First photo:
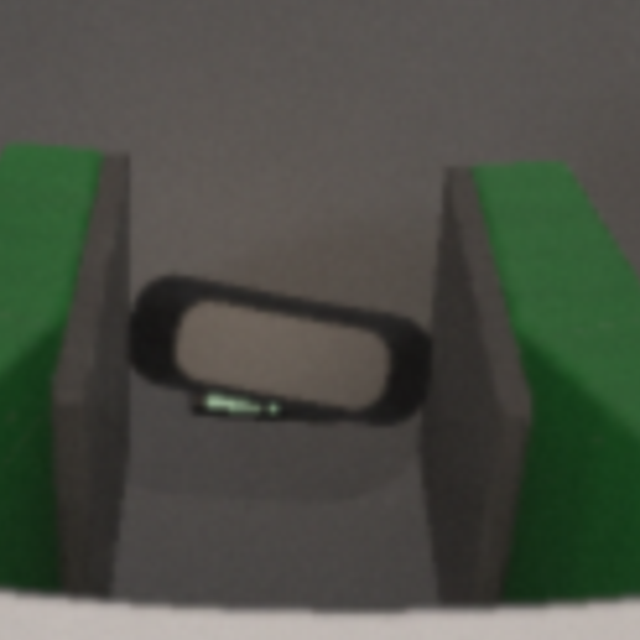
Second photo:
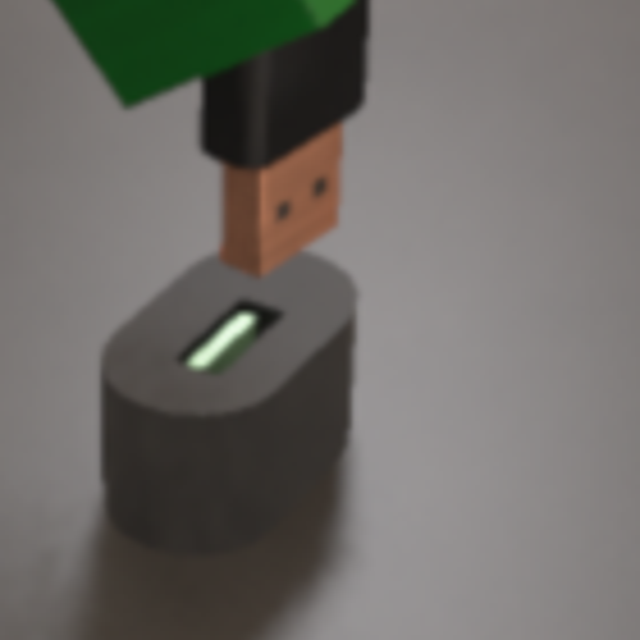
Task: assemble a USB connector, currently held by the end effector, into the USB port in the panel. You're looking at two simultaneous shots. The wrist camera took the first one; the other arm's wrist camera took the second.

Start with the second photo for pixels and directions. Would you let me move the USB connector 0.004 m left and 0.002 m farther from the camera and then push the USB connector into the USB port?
Not yet. Twist the USB connector 8 degrees counterclockwise, as seen from its back end. Then make that move, and guide it straight in.
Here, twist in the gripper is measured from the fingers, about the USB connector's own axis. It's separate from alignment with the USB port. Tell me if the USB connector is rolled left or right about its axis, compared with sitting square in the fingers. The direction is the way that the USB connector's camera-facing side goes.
Left
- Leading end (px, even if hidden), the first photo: (271, 340)
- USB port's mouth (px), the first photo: (266, 392)
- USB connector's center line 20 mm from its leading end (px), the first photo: (277, 348)
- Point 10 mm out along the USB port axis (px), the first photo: (268, 399)
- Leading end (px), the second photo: (280, 244)
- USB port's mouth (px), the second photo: (230, 336)
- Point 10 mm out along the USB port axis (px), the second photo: (232, 245)
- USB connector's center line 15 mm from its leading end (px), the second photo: (284, 98)
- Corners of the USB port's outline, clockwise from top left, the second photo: (172, 360), (241, 297), (287, 312), (219, 376)
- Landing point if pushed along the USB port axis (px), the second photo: (276, 351)
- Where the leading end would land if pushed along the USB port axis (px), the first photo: (268, 336)
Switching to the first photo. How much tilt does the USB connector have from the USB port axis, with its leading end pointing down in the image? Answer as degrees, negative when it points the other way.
0
